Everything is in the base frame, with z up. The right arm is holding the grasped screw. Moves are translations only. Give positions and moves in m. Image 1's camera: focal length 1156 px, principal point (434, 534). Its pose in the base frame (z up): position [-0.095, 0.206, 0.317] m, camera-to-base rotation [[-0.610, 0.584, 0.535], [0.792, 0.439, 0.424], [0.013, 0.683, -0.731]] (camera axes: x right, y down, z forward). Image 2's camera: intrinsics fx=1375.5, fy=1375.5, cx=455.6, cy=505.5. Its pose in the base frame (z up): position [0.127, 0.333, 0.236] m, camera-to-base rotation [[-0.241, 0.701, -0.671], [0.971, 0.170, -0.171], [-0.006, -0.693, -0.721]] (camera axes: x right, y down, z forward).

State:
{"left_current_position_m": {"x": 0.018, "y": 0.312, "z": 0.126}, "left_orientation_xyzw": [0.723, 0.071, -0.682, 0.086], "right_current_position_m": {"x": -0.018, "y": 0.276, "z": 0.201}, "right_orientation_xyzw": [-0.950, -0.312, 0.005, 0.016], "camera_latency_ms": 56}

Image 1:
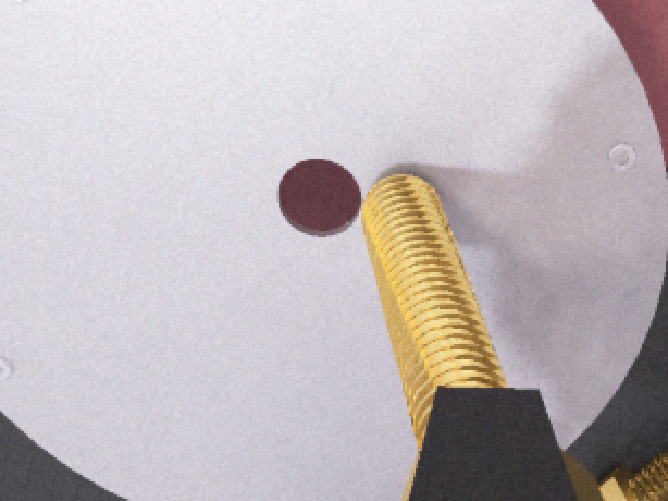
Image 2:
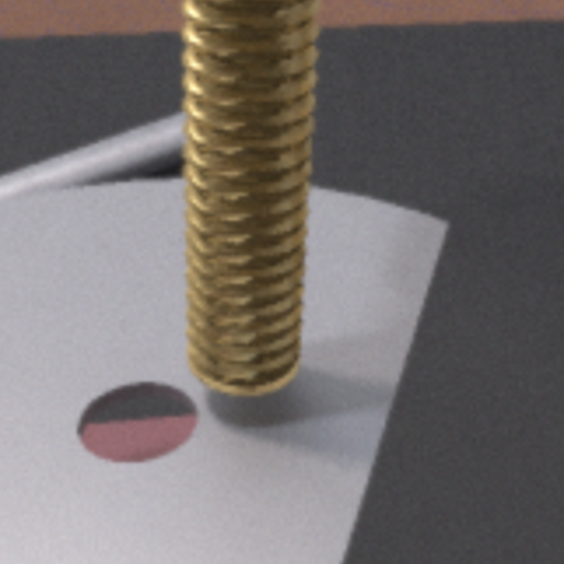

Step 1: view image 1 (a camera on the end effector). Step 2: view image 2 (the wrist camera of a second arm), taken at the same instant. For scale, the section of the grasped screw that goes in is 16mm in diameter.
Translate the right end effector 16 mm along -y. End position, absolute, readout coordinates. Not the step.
{"x": -0.018, "y": 0.260, "z": 0.201}

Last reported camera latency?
56 ms

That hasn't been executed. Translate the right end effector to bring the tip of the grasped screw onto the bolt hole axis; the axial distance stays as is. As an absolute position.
{"x": -0.008, "y": 0.263, "z": 0.201}
